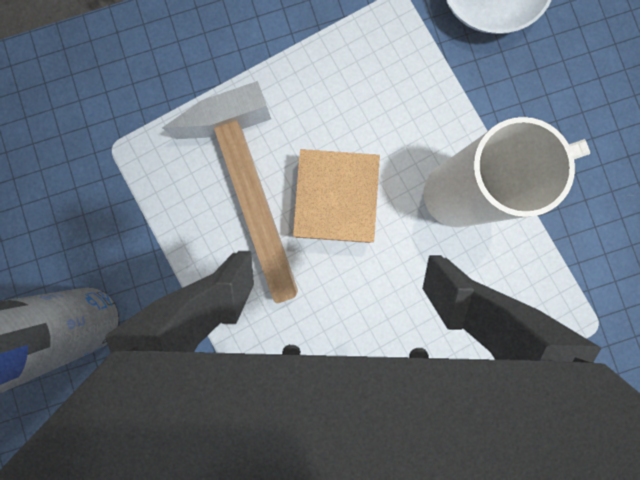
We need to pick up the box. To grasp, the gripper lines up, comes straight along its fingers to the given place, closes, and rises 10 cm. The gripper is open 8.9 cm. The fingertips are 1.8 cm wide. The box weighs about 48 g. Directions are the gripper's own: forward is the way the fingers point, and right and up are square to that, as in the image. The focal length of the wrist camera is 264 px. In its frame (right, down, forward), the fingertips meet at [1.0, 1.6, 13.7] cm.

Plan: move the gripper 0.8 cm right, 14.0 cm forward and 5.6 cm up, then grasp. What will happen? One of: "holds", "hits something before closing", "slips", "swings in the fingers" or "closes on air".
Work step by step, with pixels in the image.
Open fingertips: [293, 141] and [390, 144]
Their height above the table: 4.0 cm
Way in: clear.
Between the pads: nothing. They close 0.8 cm short of it.
Answer: closes on air

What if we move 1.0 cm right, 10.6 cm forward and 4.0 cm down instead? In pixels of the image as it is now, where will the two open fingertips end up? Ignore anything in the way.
[293, 251] and [387, 253]

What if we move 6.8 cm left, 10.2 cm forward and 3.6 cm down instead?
[209, 247] and [305, 249]

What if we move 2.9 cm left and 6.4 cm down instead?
[214, 359] and [359, 363]

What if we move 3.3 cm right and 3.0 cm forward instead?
[318, 246] and [461, 249]

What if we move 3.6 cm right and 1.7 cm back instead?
[322, 288] and [517, 293]

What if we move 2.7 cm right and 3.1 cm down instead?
[304, 317] and [462, 321]

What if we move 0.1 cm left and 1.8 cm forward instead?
[257, 253] and [411, 256]

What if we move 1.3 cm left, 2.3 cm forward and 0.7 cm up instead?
[238, 239] and [390, 242]
